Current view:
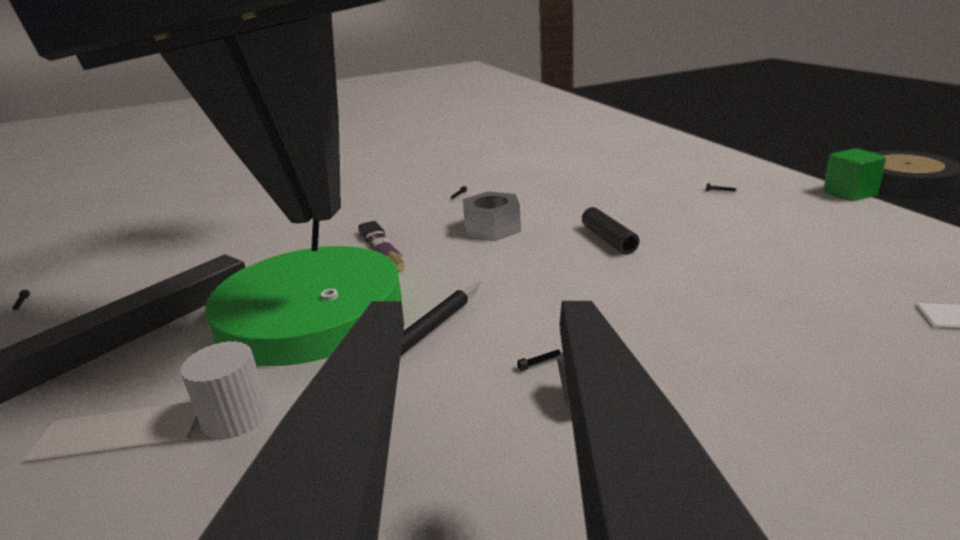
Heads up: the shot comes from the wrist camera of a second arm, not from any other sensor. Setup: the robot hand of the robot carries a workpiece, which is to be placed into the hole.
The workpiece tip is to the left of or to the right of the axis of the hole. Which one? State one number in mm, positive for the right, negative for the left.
-2.1
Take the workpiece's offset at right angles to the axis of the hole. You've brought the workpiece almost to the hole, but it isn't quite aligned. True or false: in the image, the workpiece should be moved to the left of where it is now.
False
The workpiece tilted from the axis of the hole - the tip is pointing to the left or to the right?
Left
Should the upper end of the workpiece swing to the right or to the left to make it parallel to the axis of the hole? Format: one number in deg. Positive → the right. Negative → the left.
-14.0
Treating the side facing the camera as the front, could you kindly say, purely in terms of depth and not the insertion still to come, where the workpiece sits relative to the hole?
In front of it
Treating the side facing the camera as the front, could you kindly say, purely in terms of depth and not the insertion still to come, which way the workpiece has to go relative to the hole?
Toward the back
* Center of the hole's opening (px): (329, 292)
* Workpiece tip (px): (314, 250)
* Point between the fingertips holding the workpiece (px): (317, 217)
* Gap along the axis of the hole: 22.6 mm
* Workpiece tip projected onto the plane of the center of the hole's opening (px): (324, 296)
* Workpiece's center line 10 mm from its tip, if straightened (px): (309, 228)
